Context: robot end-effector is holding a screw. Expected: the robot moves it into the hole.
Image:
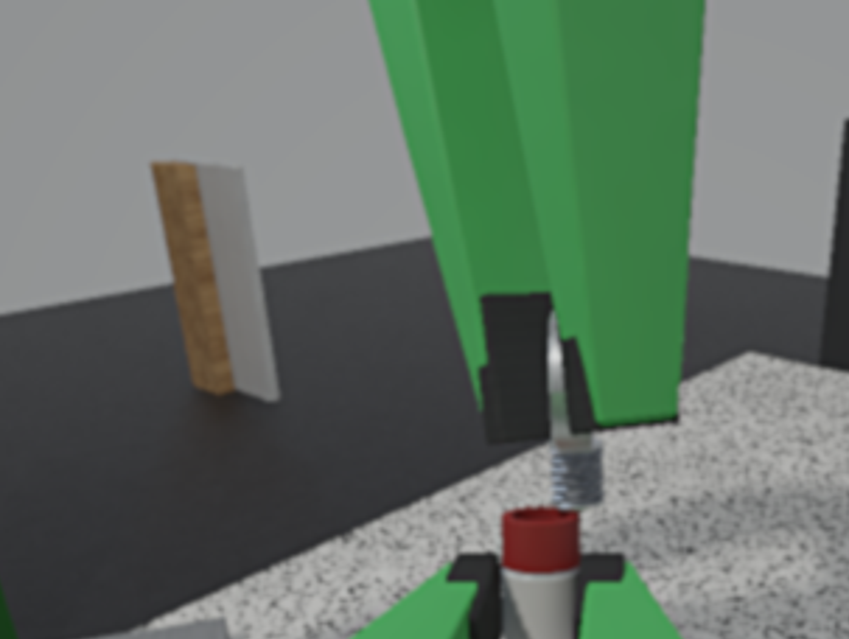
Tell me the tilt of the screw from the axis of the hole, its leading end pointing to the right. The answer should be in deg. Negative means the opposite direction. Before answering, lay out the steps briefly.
Leading end at (577, 503)
10 mm back along its center line: (576, 447)
If it were straight, that would be at (577, 447)
The difference has a component of 0.8 px to the left
At about 5.81 px/mm, that's 0.8 / 5.81 = 0.1 mm
Its back end leans asin(0.1 / 10) = 1° that way, so its leading end points to the right
=> 1
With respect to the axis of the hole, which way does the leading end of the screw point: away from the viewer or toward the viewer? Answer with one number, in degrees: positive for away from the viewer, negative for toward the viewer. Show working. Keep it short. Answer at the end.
If it were straight, the screw would be seen about 77° from end-on
It's seen about 75° from end-on
Its back end leans 77 - 75 = 2° toward the viewer, so its leading end points away from the viewer
=> 2
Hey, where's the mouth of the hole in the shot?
(540, 514)
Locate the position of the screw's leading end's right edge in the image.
(605, 502)
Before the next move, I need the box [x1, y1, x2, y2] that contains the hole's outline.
[510, 507, 570, 521]
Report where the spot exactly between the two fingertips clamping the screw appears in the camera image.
(574, 435)
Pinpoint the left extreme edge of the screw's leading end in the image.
(550, 504)
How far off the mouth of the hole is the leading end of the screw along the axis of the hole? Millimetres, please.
1.5 mm
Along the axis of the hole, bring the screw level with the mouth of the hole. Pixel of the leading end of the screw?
(577, 511)
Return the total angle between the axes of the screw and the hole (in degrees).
2
